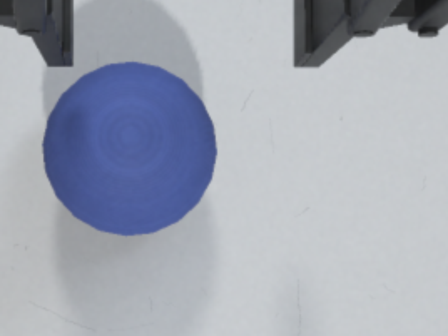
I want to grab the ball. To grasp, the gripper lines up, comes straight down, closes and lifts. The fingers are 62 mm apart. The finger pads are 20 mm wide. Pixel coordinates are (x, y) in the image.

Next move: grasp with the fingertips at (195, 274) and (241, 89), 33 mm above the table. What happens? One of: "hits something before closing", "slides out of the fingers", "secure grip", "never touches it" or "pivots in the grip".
slides out of the fingers
